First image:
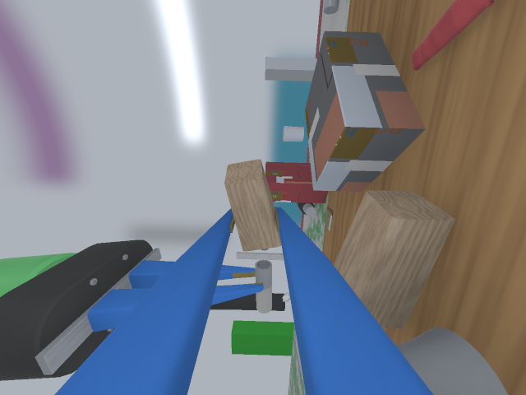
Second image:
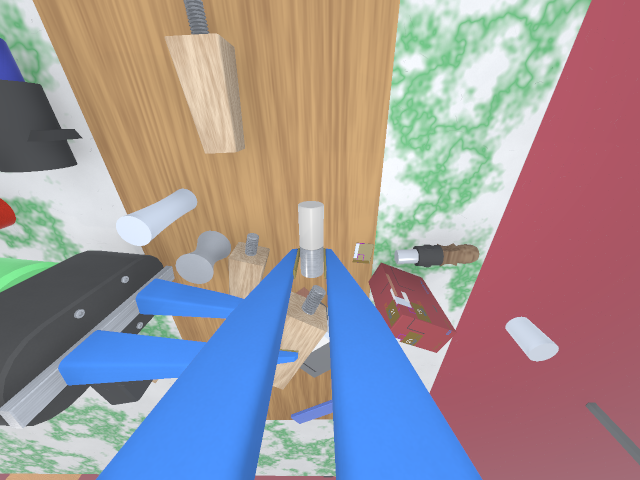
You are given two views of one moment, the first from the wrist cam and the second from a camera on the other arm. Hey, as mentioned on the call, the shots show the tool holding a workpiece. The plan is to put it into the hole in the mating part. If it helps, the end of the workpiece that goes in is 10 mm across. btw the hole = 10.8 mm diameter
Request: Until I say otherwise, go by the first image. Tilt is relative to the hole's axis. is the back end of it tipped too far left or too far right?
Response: left
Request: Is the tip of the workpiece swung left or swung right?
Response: It's swung right.
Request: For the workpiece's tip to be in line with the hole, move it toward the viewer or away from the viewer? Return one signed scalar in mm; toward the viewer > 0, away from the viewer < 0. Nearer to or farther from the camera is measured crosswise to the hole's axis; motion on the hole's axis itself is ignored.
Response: +4.6
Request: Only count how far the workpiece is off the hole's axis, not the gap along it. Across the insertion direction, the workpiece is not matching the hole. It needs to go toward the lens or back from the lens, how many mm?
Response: Toward the lens, 4.6 mm.
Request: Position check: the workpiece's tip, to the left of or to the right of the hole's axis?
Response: right
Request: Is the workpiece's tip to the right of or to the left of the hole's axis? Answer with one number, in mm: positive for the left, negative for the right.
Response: -1.4
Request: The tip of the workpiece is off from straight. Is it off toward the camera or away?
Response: away
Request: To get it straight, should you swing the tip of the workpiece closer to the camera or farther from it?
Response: closer
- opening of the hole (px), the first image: (263, 264)
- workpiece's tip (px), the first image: (264, 245)
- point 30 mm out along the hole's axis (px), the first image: (262, 231)
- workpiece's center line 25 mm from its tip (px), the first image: (259, 227)
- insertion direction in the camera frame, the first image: [0.02, 0.97, 0.25]
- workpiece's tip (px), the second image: (319, 289)
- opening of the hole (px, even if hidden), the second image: (312, 271)
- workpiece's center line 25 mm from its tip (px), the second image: (302, 318)
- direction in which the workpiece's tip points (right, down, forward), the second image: [0.46, -0.86, -0.25]
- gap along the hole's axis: 14.8 mm
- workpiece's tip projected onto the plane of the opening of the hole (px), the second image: (319, 270)
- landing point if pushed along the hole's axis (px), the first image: (265, 261)
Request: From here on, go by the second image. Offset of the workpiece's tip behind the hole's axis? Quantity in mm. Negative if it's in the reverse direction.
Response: +1.3
